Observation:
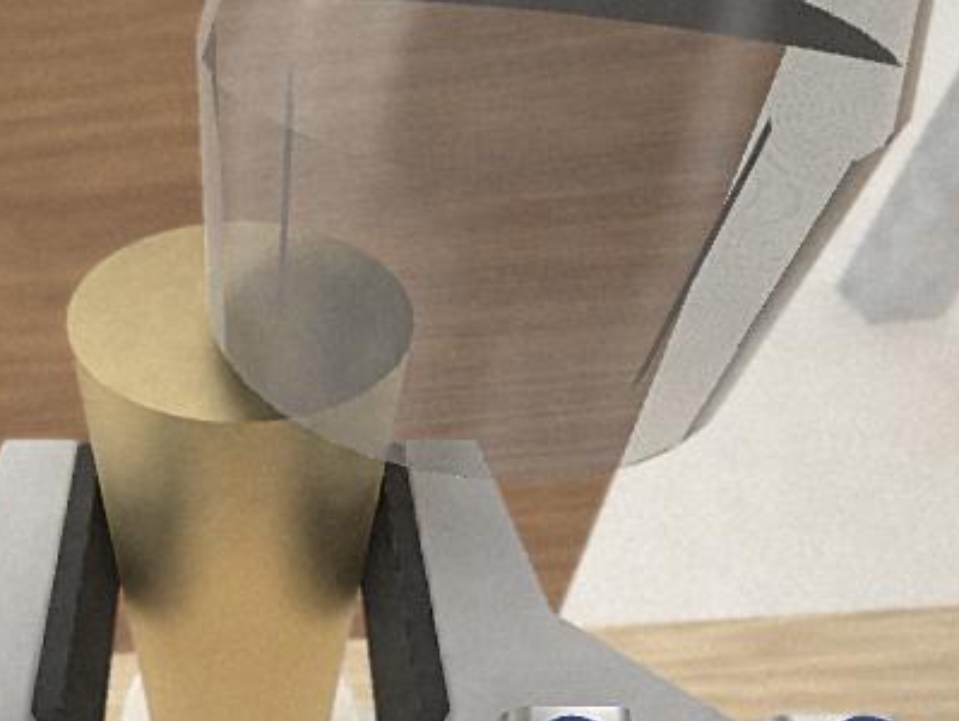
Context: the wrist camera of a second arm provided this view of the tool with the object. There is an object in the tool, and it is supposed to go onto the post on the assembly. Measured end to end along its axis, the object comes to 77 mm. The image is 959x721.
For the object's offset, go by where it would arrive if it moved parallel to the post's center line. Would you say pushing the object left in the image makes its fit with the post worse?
No
